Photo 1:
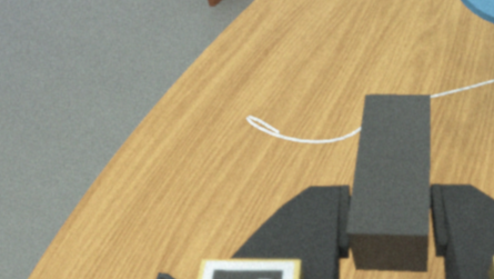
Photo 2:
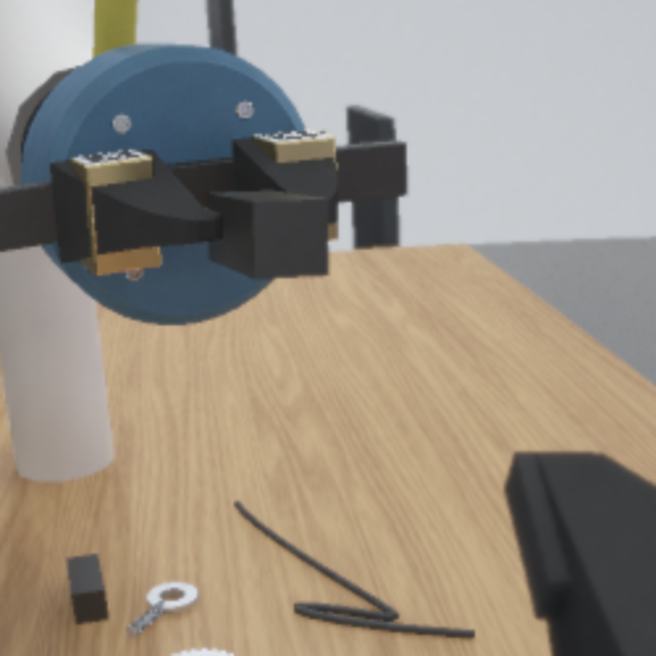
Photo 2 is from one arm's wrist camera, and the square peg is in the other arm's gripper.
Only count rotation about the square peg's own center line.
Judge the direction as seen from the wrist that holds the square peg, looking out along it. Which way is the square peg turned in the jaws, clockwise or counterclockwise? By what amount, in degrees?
4° counterclockwise

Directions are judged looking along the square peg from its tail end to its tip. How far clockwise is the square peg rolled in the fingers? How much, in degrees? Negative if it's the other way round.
-4
